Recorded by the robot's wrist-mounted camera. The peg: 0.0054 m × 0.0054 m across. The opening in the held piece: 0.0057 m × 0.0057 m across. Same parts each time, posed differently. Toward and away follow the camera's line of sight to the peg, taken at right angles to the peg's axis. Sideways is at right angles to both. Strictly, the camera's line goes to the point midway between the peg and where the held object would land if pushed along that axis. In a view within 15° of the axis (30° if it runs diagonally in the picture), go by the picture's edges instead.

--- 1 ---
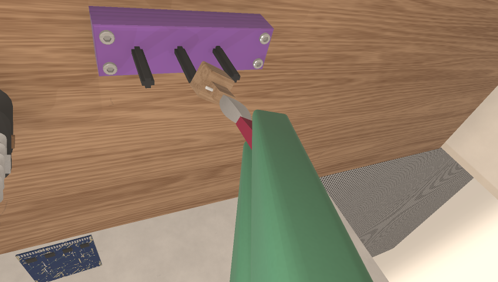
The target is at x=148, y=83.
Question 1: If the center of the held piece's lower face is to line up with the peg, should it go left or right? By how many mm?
Left, 25.8 mm
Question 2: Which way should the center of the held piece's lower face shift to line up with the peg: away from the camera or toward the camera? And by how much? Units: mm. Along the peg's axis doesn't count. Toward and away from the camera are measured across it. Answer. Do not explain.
Toward, 7.0 mm
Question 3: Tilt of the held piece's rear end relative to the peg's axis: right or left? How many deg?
Right, 5°

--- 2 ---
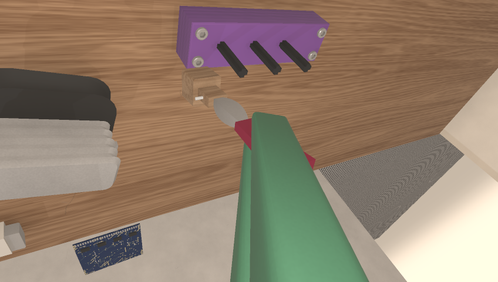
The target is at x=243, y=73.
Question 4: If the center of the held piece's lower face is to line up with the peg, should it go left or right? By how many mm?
Right, 21.5 mm
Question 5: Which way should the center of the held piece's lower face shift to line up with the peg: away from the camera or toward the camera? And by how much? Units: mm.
Away, 17.6 mm
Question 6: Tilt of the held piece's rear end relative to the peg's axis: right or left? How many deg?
Right, 11°

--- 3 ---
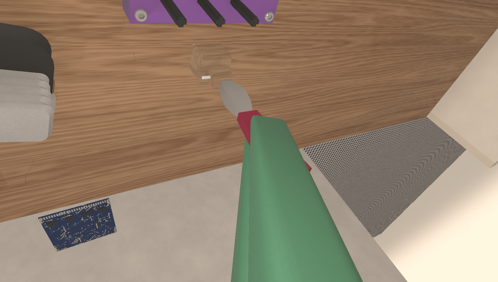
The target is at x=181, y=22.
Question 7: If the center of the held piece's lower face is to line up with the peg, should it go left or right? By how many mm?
0.0 mm
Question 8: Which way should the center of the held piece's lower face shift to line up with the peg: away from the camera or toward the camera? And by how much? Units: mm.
0.0 mm
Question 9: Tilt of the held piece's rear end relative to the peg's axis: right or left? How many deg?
0°

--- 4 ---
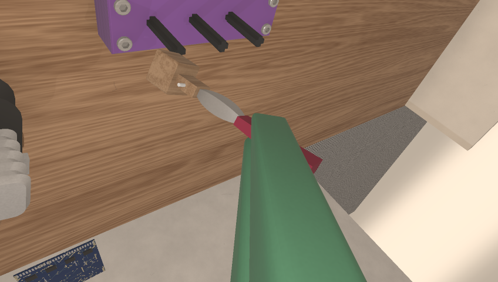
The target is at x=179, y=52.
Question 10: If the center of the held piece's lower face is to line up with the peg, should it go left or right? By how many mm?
Right, 8.9 mm
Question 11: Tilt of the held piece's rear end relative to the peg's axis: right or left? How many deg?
Right, 13°

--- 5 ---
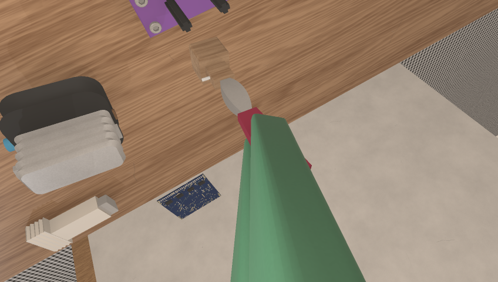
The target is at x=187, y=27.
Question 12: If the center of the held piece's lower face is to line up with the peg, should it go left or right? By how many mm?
Right, 0.2 mm
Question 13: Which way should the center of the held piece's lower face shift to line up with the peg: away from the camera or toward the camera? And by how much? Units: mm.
Away, 2.7 mm
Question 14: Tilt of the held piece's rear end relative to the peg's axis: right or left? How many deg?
0°

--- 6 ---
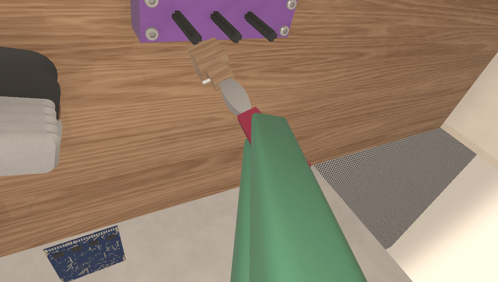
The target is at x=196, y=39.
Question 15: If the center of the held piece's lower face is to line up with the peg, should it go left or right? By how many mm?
Right, 1.3 mm
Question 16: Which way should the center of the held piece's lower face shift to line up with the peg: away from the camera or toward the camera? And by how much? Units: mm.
Toward, 0.4 mm
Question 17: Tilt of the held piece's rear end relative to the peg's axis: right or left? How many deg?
Left, 2°

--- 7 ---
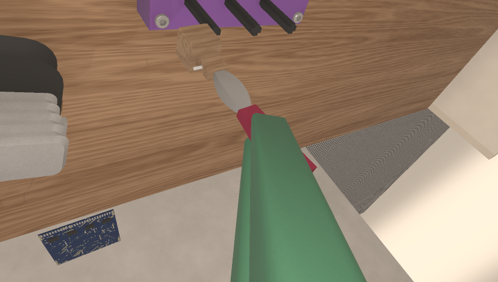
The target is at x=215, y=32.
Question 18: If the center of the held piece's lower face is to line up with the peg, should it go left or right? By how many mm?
Right, 9.4 mm
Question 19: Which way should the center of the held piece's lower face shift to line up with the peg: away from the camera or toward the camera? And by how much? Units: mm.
Away, 6.8 mm
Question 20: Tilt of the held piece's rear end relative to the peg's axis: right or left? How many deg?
Right, 1°

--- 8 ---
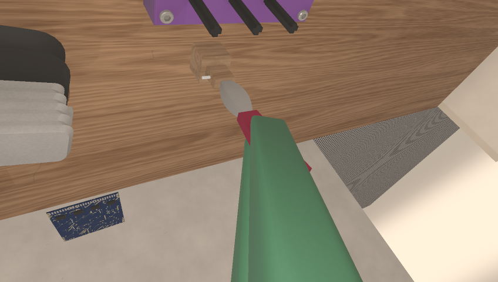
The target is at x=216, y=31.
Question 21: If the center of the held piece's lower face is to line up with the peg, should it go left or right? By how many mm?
Right, 9.9 mm
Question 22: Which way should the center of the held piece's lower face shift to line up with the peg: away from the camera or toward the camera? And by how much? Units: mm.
Toward, 3.2 mm
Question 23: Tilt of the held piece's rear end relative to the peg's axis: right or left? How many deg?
Right, 3°
